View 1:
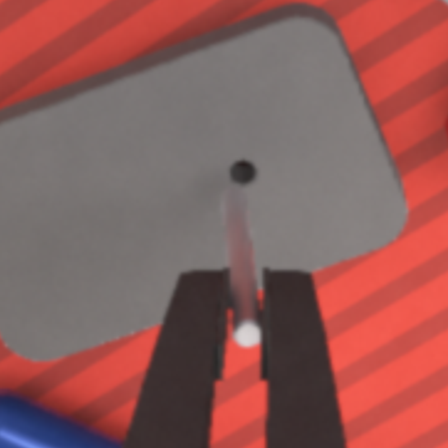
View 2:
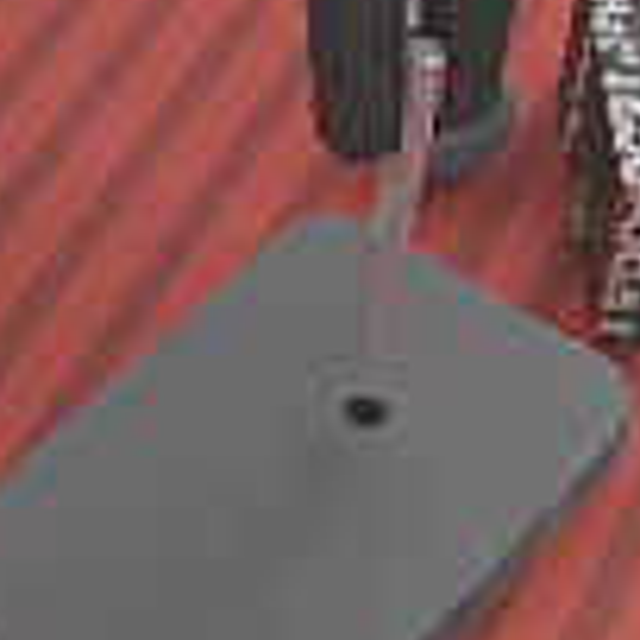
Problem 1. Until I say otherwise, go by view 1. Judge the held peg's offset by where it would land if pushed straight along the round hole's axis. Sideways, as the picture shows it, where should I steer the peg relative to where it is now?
Further right
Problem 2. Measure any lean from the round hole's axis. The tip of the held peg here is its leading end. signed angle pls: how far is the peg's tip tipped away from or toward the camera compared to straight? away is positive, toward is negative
+2°
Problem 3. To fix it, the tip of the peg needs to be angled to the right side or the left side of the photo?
It needs to be angled to the right side.
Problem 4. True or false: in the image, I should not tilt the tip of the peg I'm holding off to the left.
True
